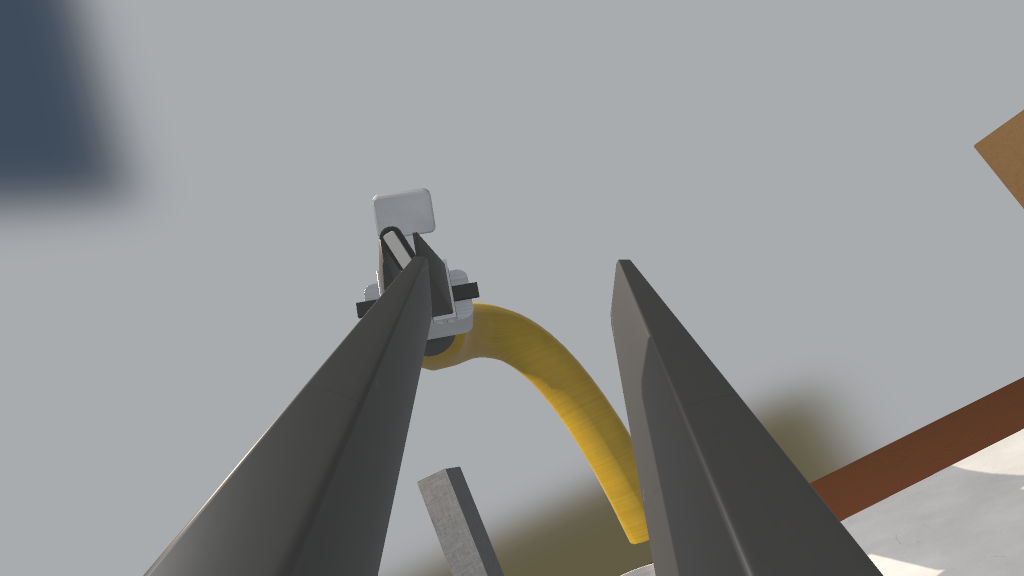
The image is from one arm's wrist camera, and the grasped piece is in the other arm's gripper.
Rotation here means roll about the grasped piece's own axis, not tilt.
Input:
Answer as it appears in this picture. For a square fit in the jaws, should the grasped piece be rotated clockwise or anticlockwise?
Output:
clockwise
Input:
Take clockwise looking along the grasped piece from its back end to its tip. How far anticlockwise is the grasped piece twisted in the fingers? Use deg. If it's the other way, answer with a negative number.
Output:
-22
